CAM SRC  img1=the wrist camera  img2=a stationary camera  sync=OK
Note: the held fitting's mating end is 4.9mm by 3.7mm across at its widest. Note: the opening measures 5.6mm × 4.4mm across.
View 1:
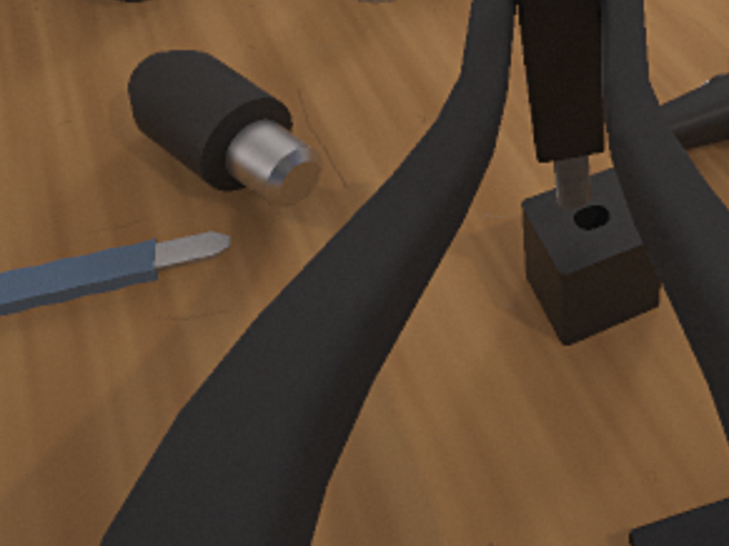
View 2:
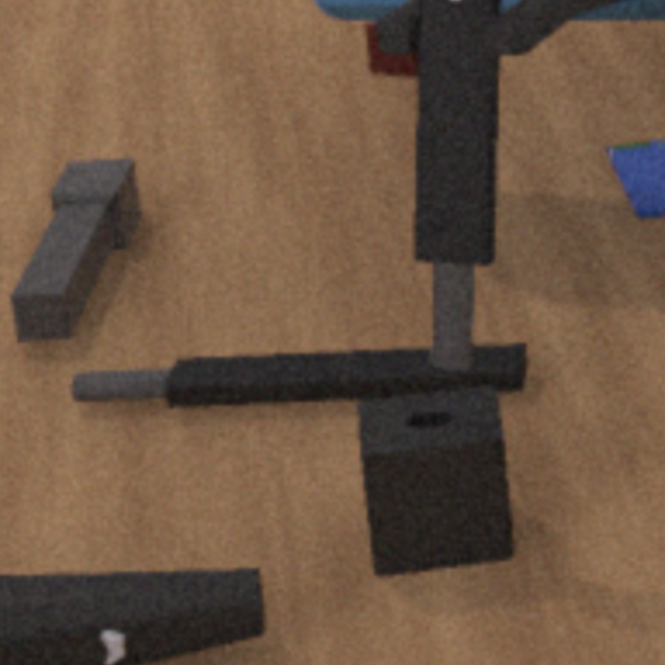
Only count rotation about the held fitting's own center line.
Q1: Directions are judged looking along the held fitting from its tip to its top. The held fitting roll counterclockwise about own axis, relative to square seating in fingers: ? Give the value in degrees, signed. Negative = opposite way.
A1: -10

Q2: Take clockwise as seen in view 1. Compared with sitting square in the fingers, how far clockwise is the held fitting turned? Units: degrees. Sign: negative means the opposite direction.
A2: -10
